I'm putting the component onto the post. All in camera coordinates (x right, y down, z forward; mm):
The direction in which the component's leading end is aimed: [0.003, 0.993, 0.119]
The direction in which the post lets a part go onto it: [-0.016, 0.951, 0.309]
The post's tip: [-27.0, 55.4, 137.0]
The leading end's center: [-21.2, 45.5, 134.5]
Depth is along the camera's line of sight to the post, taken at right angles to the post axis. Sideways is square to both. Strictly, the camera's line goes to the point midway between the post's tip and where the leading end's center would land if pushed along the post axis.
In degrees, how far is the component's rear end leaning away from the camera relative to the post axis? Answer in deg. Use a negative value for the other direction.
11
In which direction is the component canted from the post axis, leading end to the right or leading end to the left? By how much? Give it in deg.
left, 1°
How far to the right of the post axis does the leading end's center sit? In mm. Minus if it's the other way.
5.7
